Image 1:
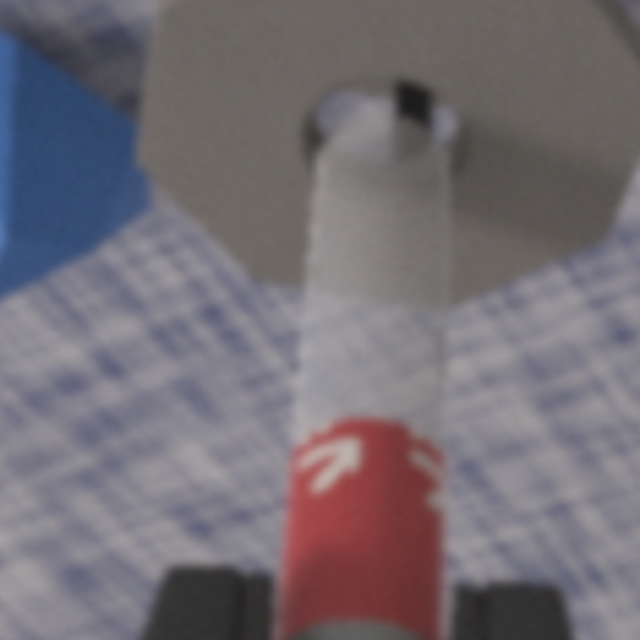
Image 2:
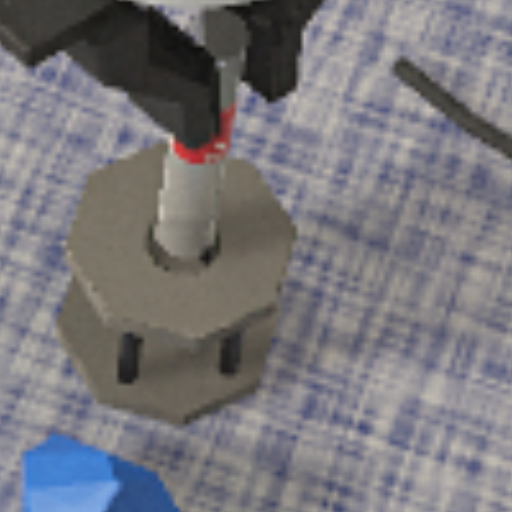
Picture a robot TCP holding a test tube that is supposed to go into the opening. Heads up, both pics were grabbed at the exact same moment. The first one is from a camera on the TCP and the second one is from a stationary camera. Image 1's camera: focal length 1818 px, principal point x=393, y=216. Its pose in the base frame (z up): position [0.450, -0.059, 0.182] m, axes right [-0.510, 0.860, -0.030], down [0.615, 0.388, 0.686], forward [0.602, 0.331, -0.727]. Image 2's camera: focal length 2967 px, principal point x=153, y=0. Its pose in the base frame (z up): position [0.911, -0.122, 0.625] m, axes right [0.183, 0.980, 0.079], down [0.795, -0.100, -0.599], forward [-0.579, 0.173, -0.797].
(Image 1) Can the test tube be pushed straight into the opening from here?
Yes. It's lined up and straight, so guide it straight in.
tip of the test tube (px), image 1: x=384, y=159
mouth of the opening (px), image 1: x=385, y=142
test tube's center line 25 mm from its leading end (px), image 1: x=375, y=339
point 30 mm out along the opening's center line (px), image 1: x=374, y=358
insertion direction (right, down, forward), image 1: [0.03, -0.69, 0.73]
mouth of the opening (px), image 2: x=183, y=242
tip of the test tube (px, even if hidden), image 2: x=184, y=236
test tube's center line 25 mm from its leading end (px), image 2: x=193, y=177
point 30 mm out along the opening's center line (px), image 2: x=194, y=171
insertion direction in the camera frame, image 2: [-0.08, 0.60, 0.80]
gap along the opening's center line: 0.27 cm
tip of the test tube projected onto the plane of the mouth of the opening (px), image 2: x=183, y=242
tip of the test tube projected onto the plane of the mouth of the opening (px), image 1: x=385, y=142
